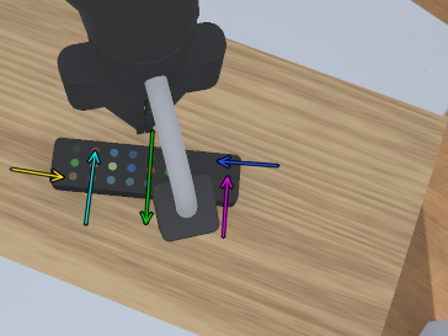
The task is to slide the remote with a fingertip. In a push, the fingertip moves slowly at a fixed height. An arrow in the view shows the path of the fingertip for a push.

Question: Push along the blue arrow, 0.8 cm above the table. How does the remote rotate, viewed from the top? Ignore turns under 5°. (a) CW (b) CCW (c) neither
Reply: c
